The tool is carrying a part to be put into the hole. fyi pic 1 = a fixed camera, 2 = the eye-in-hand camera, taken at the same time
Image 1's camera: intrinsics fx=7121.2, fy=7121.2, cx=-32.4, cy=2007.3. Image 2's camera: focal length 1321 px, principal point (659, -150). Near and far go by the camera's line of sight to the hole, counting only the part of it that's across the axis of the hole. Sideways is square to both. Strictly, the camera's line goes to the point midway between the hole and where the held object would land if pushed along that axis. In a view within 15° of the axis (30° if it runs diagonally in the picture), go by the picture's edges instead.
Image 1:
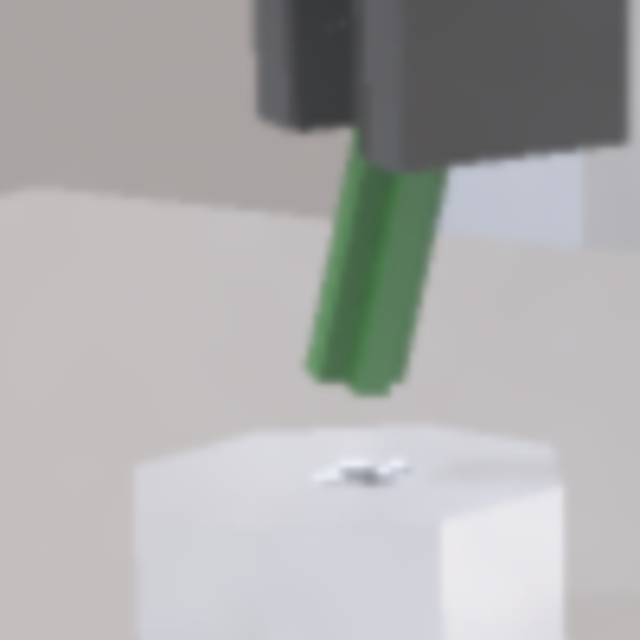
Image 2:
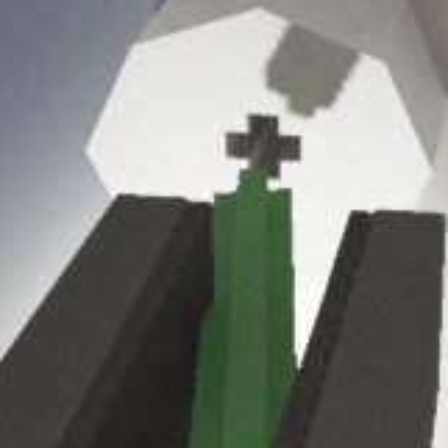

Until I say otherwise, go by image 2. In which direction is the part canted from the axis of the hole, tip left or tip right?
Left

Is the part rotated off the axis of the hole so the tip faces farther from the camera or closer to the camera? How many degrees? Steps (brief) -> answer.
Tip at (252, 203)
30 mm back along its center line: (248, 342)
If it were straight, that would be at (171, 381)
The difference has a component of 53.9 px closer to the camera
At about 8.24 px/mm, that's 53.9 / 8.24 = 6.5 mm
Its tail end leans asin(6.5 / 30) = 13° that way, so its tip points farther from the camera
Answer: 13° farther

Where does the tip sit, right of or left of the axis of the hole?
Right
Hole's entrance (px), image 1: (367, 474)
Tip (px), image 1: (353, 376)
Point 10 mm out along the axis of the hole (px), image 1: (364, 368)
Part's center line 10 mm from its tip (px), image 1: (375, 275)
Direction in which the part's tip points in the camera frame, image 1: [-0.17, 0.81, 0.57]
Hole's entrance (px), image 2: (263, 147)
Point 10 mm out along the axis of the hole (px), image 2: (242, 193)
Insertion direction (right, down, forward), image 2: [-0.03, -0.33, 0.94]
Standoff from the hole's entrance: 9.6 mm
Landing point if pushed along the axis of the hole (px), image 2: (272, 158)
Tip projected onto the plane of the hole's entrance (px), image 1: (356, 479)
